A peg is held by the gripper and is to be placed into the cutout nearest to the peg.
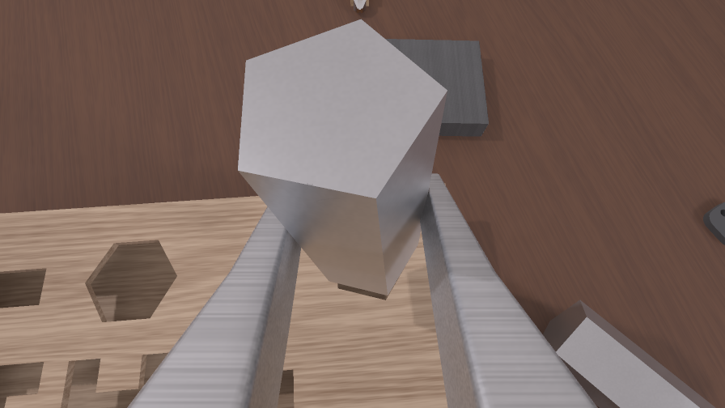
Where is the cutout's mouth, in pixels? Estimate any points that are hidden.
(369,261)
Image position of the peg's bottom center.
(368,248)
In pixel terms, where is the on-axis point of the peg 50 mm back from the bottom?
(351,181)
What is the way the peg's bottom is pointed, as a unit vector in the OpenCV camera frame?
[0.08, 0.38, 0.92]
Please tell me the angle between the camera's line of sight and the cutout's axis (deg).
11.7°
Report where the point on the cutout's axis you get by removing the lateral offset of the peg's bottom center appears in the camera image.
(372,239)
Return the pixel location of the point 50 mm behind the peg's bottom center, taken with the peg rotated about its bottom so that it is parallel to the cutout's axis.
(375,190)
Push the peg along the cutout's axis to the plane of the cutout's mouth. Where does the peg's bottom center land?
(365,268)
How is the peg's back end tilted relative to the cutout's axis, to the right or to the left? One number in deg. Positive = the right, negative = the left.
-5.5
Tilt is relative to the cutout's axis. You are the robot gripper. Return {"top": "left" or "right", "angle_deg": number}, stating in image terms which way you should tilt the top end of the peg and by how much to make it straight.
{"top": "right", "angle_deg": 5.5}
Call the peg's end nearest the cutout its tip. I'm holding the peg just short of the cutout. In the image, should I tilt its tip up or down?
Up
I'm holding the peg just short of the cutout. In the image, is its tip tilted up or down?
Down
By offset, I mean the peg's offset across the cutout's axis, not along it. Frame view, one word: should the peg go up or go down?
up
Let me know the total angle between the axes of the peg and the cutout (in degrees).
6.1°
